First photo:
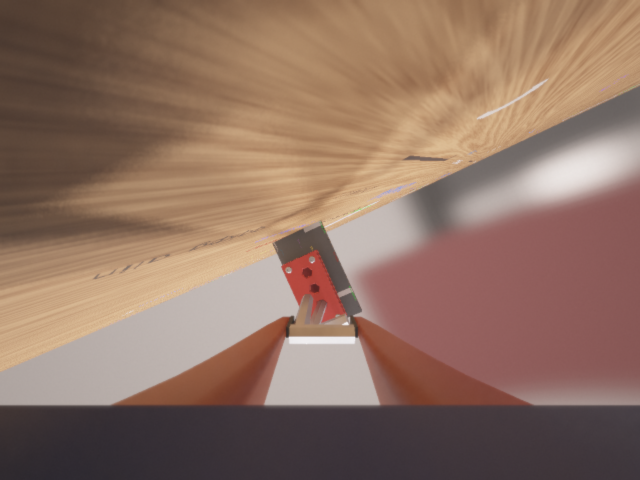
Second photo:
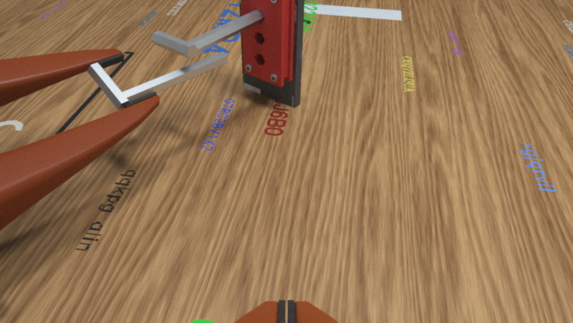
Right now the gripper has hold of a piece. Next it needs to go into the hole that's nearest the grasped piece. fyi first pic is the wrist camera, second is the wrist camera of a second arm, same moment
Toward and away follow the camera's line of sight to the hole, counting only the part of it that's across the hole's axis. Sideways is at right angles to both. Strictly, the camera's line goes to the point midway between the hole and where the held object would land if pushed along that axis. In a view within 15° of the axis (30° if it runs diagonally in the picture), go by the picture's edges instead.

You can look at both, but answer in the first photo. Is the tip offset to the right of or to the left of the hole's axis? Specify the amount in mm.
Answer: Left, 0.6 mm
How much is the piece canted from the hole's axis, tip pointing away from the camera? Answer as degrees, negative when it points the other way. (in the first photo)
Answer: 6
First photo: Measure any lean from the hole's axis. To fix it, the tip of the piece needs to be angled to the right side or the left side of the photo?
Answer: It needs to be angled to the right side.
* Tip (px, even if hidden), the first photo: (307, 298)
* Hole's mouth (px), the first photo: (314, 288)
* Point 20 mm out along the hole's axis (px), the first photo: (310, 294)
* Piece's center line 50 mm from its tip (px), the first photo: (302, 319)
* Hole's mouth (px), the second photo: (258, 38)
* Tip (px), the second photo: (224, 57)
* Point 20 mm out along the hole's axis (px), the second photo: (238, 49)
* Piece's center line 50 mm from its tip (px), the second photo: (155, 86)
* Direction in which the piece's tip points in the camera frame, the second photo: [0.69, -0.44, 0.57]
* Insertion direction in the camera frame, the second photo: [0.60, -0.49, 0.63]
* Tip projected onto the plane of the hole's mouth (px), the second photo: (258, 39)
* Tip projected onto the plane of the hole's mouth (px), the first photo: (314, 288)
